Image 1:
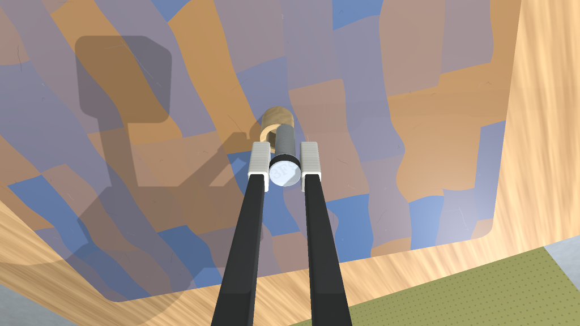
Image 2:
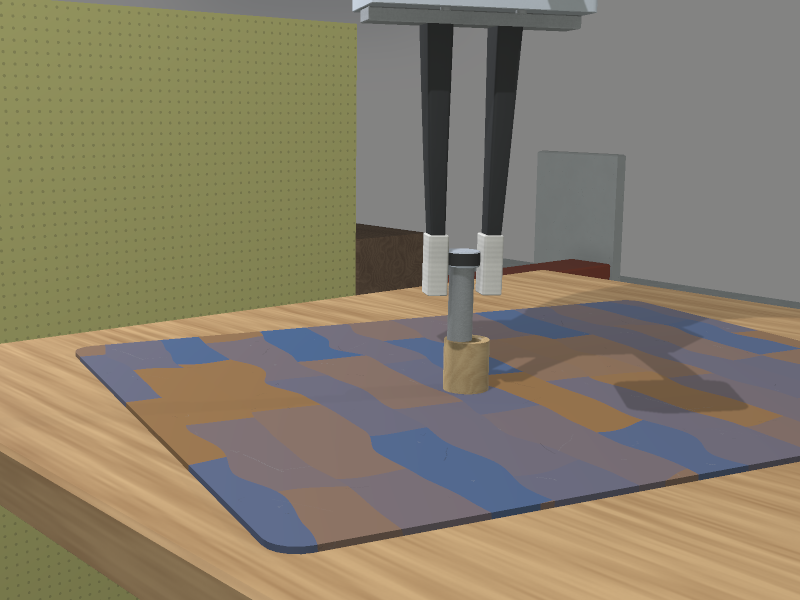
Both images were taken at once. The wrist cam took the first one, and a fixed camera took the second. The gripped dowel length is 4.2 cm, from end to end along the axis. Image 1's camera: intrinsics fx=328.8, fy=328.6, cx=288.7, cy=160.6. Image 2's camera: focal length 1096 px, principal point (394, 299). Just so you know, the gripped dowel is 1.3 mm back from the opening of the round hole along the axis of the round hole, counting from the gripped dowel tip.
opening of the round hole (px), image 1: (277, 139)
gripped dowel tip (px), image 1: (285, 132)
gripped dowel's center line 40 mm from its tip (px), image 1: (284, 171)
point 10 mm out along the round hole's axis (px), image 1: (276, 148)
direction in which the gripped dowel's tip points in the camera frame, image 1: [0.00, -0.59, 0.81]
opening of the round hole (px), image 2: (466, 339)
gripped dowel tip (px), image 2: (459, 339)
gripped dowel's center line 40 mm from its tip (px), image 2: (462, 255)
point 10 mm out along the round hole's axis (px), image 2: (467, 318)
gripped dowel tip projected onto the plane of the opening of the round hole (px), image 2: (459, 341)
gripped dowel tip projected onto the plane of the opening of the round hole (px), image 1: (285, 131)
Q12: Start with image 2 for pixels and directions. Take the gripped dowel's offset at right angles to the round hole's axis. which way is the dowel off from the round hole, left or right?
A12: left
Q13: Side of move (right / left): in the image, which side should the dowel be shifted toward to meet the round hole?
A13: Right
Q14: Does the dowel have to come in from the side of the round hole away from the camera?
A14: No
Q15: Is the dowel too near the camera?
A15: Yes
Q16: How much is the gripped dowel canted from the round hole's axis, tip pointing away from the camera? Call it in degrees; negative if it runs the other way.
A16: 0
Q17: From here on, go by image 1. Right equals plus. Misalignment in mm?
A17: 5.1 mm
